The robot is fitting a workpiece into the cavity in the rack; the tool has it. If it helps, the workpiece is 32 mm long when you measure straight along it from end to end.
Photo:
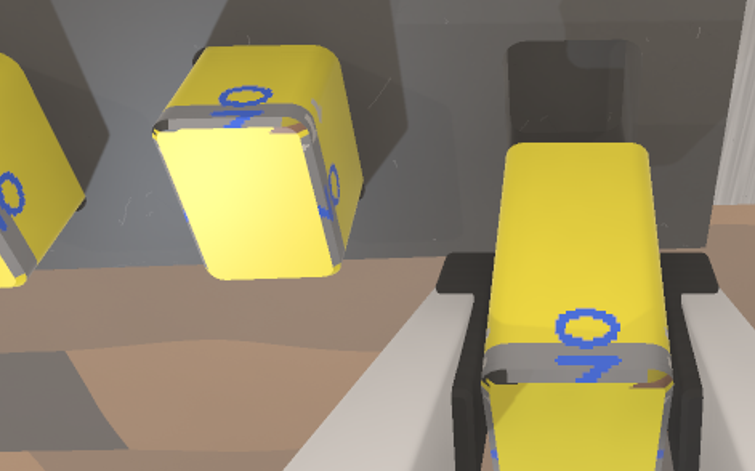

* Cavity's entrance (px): [572, 125]
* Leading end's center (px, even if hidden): [577, 213]
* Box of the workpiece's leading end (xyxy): [512, 143, 642, 273]
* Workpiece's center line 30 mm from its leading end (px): [577, 434]
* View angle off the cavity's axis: 37°
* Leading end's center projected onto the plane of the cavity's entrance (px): [572, 153]

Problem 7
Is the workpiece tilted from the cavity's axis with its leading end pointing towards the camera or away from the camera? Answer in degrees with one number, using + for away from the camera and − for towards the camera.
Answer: -3

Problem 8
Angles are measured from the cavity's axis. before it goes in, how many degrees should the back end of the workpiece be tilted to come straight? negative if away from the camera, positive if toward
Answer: +3°

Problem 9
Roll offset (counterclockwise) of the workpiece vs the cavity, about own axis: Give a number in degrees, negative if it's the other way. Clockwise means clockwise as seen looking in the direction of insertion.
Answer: 1

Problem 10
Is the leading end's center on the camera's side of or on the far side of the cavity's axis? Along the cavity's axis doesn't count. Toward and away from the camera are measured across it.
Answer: Far side

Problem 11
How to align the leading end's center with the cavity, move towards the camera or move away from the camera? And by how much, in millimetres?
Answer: Towards, 5 mm

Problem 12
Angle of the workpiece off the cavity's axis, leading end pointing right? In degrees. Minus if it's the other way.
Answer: 4

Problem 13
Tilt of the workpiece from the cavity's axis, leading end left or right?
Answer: Right
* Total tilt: 5°
